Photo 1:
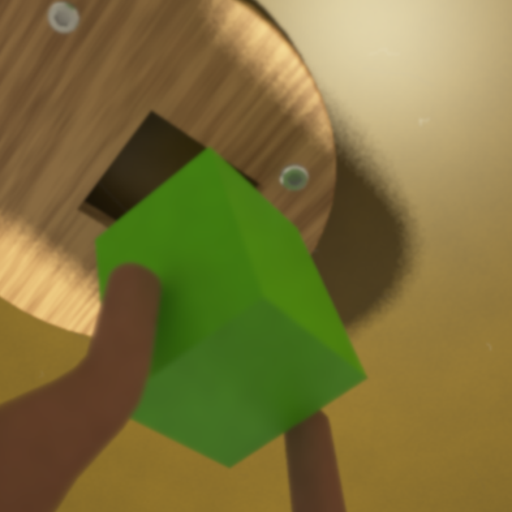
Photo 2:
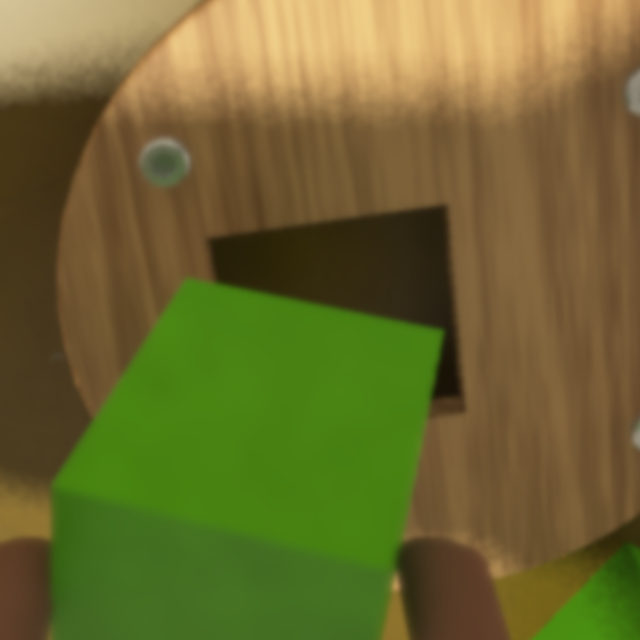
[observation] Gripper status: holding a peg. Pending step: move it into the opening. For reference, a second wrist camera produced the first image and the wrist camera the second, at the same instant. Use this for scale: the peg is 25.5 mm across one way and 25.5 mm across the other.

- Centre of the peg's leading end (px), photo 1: (199, 233)
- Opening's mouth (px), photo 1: (170, 198)
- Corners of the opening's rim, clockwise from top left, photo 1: (151, 109), (265, 187), (186, 276), (76, 209)
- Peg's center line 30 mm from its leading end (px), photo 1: (239, 372)
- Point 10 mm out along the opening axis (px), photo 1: (164, 226)
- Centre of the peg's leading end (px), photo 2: (298, 410)
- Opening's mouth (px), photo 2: (340, 328)
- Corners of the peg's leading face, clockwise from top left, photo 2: (186, 277), (443, 330), (403, 534), (173, 478)
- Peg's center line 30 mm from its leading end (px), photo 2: (216, 622)
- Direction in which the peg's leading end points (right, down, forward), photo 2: [0.27, -0.44, 0.85]
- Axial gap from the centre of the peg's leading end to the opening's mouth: 11 mm
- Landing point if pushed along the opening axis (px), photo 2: (293, 359)
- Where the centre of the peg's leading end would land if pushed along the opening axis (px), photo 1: (203, 202)

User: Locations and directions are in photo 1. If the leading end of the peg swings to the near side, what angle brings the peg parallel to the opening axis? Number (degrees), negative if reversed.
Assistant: -6

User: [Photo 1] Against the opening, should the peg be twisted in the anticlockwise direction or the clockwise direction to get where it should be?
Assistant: anticlockwise

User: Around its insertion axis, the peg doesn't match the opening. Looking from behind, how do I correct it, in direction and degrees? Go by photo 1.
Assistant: Counter-clockwise by 14°

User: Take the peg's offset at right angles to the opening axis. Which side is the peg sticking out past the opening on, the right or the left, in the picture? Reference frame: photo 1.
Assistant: right

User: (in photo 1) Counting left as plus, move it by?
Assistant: 6 mm

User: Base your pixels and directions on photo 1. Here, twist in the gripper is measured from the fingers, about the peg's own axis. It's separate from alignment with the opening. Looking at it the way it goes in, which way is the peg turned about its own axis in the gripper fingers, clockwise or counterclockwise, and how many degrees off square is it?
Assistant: 4° clockwise

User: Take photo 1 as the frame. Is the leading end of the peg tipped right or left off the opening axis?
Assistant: Left

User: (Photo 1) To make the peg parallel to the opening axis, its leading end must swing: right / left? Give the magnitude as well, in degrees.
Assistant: Right, 15 deg

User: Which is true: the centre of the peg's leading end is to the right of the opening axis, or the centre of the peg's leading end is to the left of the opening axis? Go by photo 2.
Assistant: Left

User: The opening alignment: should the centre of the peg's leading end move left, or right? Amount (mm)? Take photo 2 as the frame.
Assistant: Right, 5 mm
